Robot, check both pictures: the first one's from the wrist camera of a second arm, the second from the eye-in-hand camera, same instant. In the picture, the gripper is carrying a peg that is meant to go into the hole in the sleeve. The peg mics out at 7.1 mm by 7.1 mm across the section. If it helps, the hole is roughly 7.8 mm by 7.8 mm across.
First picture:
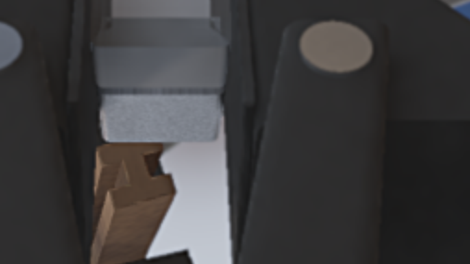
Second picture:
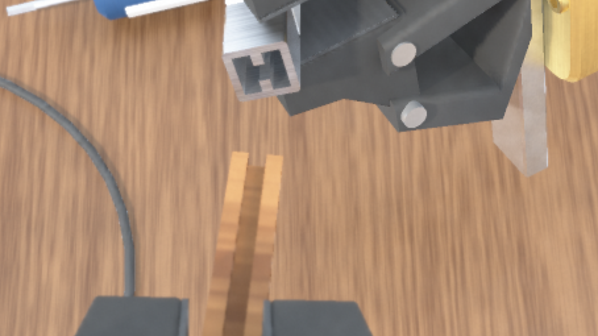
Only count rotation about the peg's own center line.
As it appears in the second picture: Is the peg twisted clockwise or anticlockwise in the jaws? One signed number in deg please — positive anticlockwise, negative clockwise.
0
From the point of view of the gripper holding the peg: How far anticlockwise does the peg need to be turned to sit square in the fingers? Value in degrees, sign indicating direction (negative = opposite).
0
